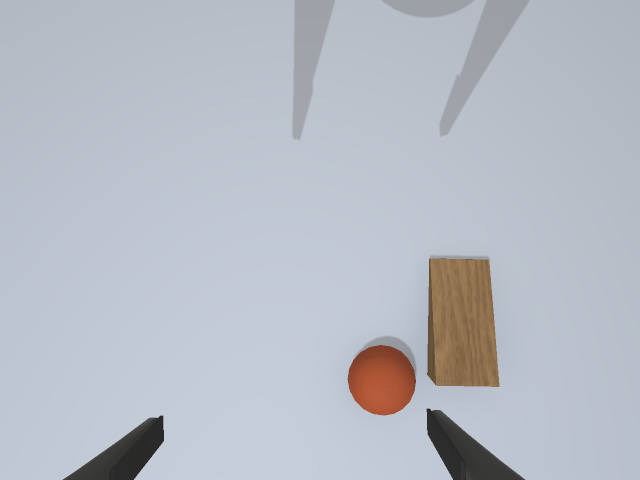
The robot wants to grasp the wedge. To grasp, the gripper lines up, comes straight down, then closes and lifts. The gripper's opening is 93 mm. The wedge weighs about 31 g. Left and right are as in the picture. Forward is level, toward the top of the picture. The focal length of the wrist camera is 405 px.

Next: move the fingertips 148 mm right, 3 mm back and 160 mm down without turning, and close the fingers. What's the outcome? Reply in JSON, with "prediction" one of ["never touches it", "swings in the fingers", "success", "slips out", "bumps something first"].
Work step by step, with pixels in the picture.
Open fingertips: (443, 333) and (567, 330)
Their height above the table: 4 mm
Way in: a finger hits the wedge at (448, 343).
Answer: {"prediction": "bumps something first"}
